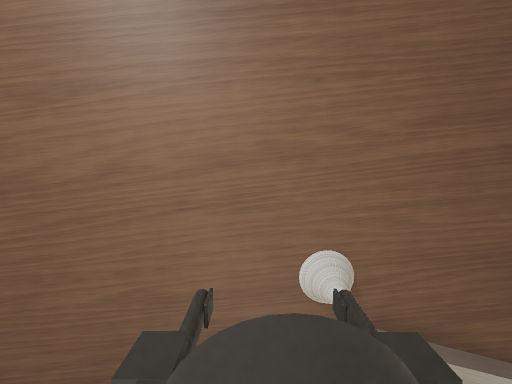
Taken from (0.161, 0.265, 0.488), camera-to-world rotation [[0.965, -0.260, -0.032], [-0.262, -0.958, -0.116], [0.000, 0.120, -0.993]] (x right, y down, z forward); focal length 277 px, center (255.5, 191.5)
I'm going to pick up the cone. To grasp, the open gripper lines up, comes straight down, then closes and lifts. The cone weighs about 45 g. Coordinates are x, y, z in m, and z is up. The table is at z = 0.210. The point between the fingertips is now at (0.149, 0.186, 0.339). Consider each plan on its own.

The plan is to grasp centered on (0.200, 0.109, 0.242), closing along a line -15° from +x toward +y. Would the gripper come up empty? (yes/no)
yes

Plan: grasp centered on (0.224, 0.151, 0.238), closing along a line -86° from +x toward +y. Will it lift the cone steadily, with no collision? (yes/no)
no

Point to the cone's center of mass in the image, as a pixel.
(330, 283)
